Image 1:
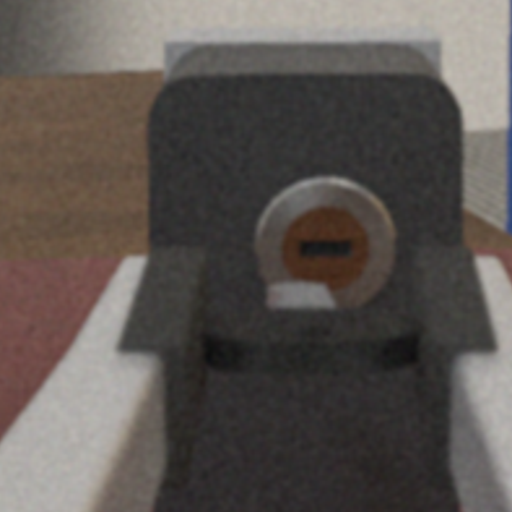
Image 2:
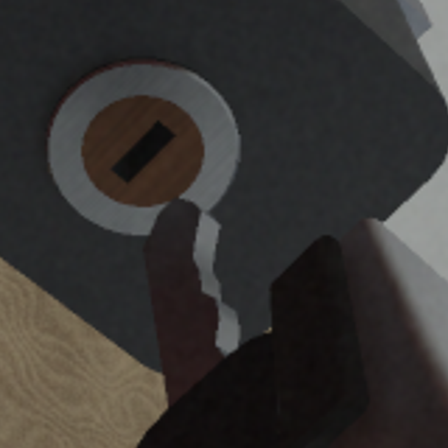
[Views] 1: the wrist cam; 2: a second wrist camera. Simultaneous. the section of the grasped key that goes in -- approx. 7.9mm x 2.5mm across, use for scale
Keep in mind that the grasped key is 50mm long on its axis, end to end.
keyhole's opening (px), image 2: (142, 152)
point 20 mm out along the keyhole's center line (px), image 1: (329, 287)
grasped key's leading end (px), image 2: (176, 211)
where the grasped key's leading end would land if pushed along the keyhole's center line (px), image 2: (173, 122)
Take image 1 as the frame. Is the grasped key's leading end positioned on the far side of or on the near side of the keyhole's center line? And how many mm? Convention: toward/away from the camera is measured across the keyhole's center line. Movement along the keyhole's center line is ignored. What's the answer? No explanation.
0.4 mm to the near side
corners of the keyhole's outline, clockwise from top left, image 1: (299, 240), (351, 240), (351, 257), (299, 257)
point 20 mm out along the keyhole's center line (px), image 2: (141, 234)
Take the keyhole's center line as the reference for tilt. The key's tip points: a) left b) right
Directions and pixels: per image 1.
a
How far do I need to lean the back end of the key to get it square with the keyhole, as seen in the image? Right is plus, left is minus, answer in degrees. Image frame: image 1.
-2.8°
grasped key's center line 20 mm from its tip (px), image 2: (202, 342)
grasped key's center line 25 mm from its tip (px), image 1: (304, 319)
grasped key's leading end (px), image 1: (294, 291)
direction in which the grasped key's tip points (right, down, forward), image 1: [-0.07, 0.06, 1.00]
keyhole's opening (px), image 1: (325, 248)
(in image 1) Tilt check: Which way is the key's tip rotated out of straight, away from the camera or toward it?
The tip is rotated 9.6° away from the camera.
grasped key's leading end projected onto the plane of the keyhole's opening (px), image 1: (293, 248)
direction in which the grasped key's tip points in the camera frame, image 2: [-0.14, -0.53, 0.83]
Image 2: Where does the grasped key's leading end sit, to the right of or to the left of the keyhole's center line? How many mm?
3.5 mm right
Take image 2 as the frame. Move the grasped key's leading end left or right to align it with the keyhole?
left
